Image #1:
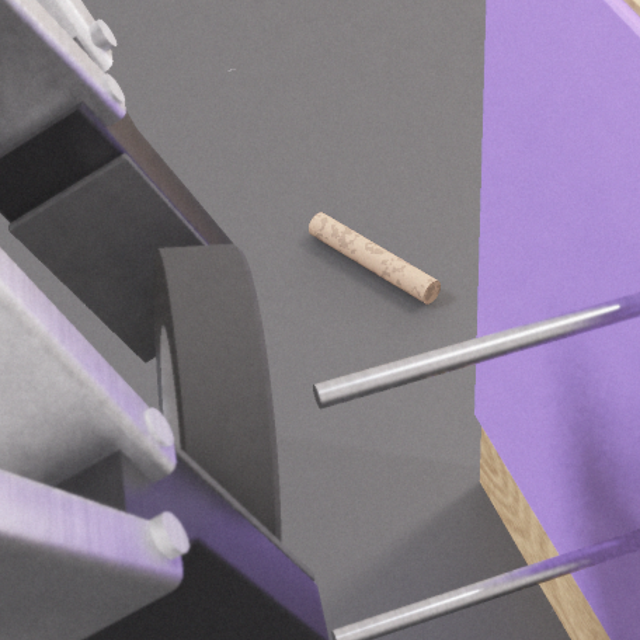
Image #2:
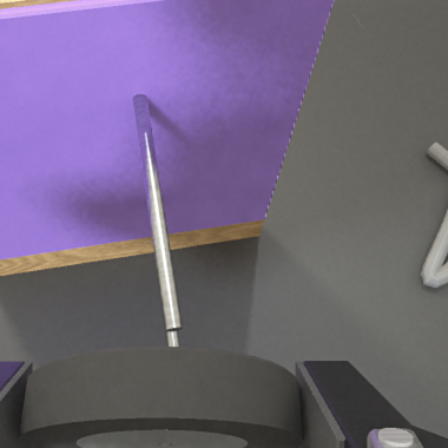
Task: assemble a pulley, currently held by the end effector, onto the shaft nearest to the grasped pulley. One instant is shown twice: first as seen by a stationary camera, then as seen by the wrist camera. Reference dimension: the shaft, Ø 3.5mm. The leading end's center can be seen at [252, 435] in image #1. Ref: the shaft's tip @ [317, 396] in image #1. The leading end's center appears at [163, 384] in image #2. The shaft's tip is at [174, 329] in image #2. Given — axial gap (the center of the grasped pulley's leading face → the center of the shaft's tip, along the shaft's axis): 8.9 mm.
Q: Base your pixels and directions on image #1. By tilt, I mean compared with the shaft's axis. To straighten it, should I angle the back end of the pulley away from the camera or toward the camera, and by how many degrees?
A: Toward the camera, 2 degrees
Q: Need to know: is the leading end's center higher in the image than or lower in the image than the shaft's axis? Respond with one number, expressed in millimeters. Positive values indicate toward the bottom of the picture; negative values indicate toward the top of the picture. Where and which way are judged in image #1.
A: +2.7
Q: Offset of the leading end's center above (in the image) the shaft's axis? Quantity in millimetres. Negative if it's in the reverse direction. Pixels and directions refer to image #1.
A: -2.7
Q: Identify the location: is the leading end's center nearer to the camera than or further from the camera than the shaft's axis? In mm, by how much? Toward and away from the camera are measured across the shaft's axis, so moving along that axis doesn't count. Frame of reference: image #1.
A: further, 8.1 mm
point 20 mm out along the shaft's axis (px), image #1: [176, 437]
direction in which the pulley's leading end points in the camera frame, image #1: [0.98, -0.08, 0.21]
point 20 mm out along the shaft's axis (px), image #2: [190, 438]
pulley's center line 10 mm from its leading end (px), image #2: [162, 437]
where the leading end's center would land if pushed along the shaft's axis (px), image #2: [158, 340]
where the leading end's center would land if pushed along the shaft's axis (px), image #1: [311, 418]
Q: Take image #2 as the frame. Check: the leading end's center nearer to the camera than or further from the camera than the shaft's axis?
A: further
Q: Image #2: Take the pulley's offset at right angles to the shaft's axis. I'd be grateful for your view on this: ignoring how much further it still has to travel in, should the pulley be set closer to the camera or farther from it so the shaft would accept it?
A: closer
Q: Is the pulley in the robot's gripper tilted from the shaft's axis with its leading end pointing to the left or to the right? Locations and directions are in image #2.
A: right
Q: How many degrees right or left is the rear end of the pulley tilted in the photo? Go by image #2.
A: 9° left.
